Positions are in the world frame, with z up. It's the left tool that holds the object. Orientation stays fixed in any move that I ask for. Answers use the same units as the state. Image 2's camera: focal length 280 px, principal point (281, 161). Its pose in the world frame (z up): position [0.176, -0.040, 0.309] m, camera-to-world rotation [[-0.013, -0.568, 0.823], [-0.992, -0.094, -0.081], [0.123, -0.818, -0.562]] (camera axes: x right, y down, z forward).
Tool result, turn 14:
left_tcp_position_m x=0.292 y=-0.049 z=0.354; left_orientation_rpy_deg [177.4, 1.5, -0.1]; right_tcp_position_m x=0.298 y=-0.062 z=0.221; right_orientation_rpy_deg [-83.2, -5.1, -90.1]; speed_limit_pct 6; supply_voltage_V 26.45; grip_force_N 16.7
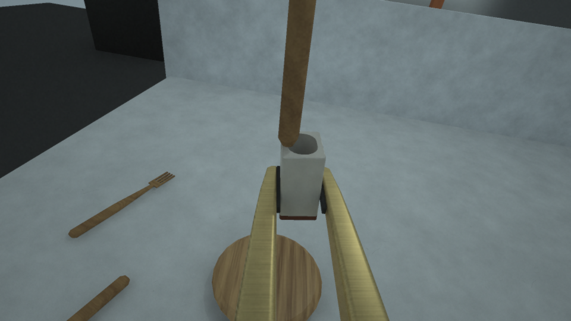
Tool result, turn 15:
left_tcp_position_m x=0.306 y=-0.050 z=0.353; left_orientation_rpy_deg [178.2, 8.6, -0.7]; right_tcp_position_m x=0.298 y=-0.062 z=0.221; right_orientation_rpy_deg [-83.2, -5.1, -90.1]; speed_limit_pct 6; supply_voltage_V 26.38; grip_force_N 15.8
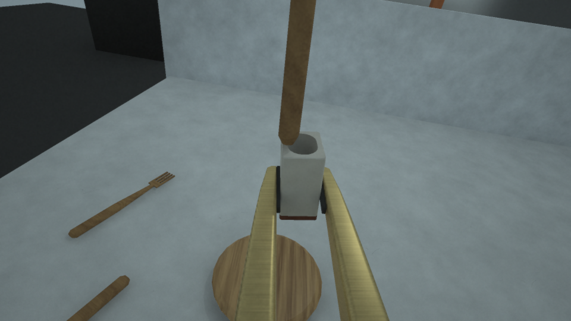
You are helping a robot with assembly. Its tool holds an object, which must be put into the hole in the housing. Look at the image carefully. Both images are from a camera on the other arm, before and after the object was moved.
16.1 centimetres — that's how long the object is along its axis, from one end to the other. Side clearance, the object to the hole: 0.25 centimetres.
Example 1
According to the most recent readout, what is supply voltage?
26.38 V
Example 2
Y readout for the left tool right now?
-0.050 m
